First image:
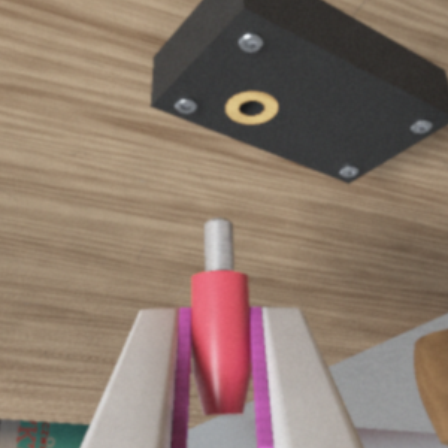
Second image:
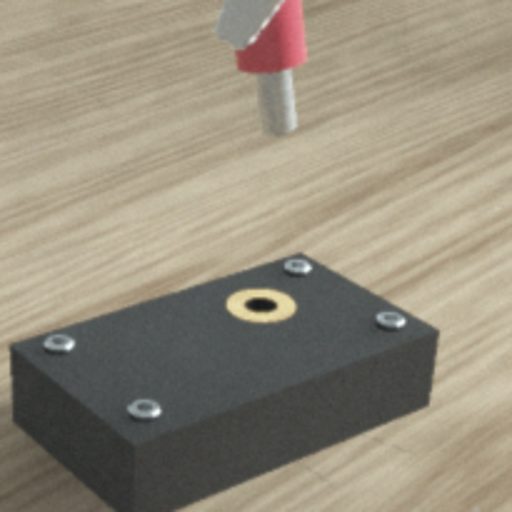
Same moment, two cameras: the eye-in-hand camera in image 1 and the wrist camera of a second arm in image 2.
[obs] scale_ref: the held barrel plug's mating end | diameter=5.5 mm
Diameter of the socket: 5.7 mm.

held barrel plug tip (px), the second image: [279, 132]
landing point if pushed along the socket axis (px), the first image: [218, 110]
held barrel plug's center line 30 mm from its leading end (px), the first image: [222, 384]
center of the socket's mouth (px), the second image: [261, 305]
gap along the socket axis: 26 mm
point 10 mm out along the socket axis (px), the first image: [253, 147]
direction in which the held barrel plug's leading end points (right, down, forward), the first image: [-0.03, -0.93, 0.35]
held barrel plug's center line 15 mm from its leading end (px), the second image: [268, 35]
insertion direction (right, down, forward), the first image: [-0.01, -0.86, 0.51]
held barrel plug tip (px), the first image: [218, 220]
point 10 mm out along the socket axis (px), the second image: [264, 248]
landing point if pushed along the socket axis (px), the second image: [269, 285]
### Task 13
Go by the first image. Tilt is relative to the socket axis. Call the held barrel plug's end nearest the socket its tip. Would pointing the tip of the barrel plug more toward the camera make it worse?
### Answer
Yes
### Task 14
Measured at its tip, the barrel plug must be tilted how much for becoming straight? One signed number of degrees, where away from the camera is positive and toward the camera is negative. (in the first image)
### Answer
+10°
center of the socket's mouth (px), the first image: [251, 108]
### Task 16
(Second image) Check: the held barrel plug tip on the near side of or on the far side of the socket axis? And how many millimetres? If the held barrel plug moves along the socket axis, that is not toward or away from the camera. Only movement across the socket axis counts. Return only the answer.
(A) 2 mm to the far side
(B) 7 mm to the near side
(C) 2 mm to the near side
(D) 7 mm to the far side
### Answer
D
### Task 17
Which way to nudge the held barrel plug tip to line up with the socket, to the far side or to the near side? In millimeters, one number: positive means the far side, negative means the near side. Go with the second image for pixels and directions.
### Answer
-7
